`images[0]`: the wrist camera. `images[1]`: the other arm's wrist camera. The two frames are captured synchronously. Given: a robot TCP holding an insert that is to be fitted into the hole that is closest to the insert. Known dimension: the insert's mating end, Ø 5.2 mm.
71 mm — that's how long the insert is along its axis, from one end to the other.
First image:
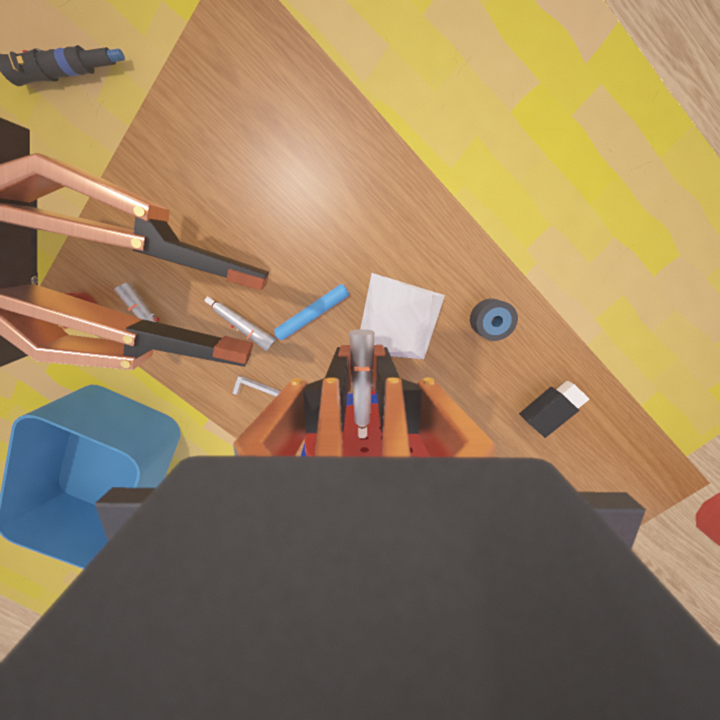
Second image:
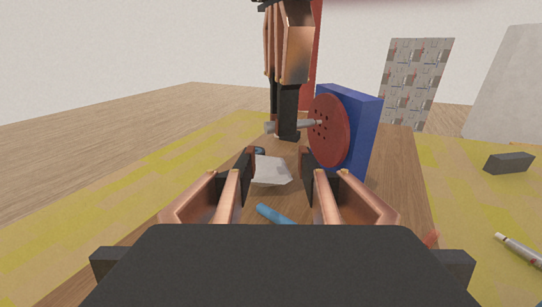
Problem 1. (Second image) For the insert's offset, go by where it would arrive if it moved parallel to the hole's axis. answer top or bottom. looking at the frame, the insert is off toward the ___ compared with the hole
bottom
